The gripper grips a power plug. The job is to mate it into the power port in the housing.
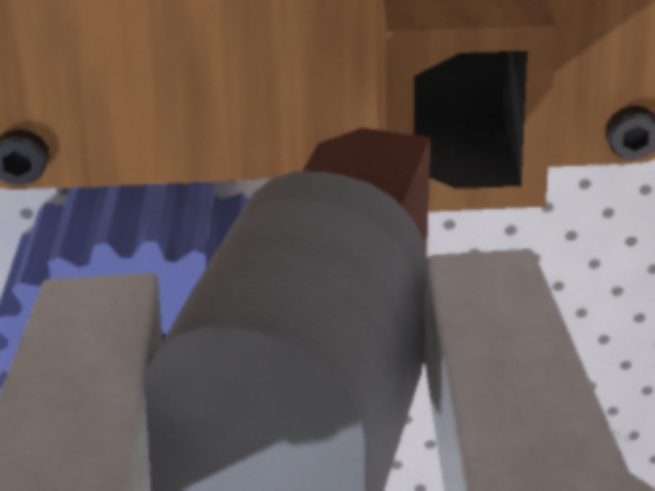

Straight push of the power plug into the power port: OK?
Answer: Not yet. Swing the power plug's rear end 17.2° right and 6.8° to the far side, pivoting on its tip. Move the power plug 10.1 mm right and 0.9 mm to the near side. Then push it straight in.

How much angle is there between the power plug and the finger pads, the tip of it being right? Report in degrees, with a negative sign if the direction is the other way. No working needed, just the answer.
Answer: 19.6

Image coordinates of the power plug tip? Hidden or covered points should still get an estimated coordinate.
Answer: (373, 201)

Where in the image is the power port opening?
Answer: (469, 122)

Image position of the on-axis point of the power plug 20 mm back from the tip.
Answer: (305, 350)

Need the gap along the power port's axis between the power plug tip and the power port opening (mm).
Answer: 8.5

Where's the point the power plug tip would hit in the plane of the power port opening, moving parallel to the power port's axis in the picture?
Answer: (369, 145)
